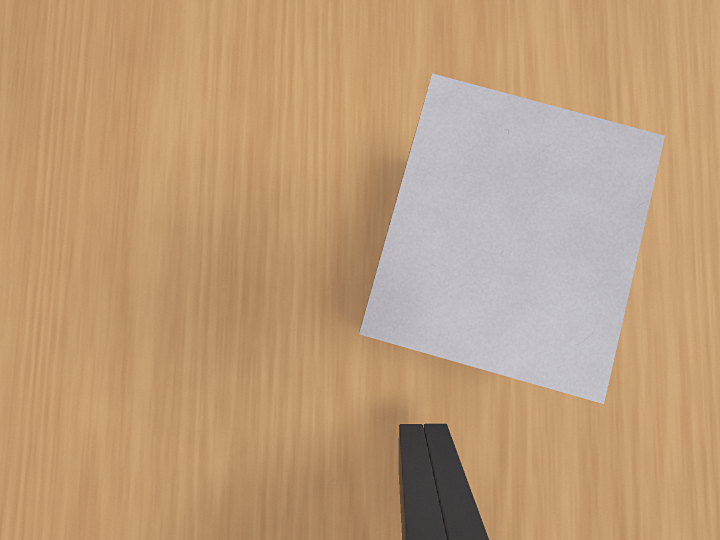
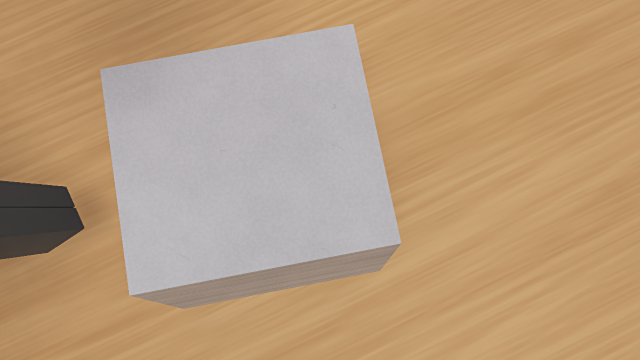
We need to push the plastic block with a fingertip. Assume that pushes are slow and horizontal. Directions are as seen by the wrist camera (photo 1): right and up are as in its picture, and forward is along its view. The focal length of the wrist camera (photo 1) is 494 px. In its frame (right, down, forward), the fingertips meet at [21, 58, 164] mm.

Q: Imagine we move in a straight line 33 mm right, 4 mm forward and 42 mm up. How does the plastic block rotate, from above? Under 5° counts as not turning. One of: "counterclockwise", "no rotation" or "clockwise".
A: counterclockwise

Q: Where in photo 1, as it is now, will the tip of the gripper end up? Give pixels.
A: [517, 317]

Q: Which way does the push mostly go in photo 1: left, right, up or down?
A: up

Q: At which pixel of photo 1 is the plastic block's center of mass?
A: [480, 252]

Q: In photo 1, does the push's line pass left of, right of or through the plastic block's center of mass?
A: Right of it
